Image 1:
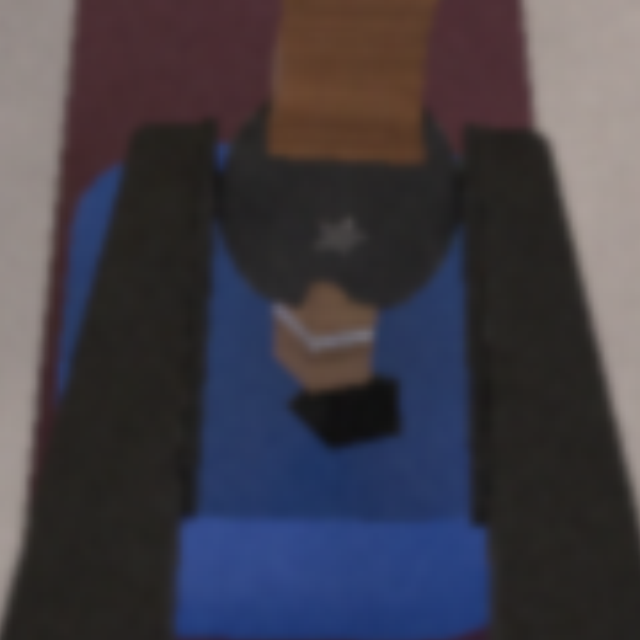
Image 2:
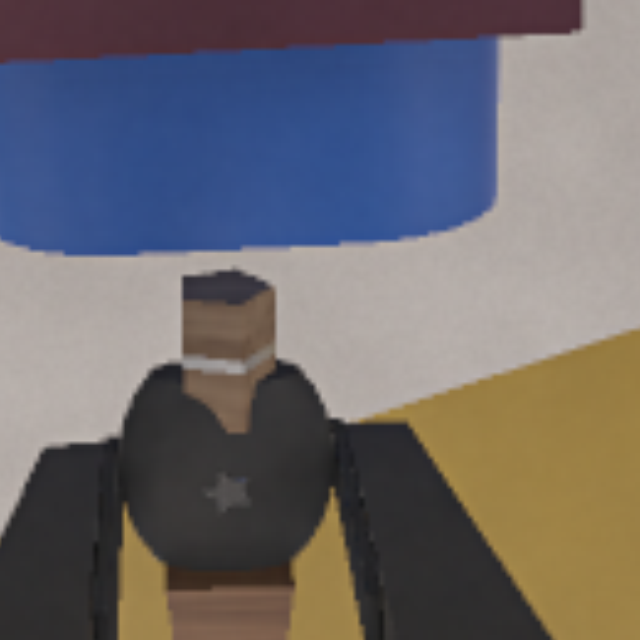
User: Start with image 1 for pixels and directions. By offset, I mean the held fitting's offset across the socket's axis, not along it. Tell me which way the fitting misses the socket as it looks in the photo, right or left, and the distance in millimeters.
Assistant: Left, 2 millimeters
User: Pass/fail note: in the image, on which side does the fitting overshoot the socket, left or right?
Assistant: Left
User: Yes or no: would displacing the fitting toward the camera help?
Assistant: No
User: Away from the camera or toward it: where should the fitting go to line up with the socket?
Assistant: Away from it
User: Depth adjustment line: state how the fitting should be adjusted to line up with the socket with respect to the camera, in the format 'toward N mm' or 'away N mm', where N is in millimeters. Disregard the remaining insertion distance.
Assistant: away 1 mm
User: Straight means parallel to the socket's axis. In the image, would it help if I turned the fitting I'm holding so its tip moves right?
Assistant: Yes
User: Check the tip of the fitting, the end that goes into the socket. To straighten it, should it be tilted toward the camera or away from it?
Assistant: Away from it
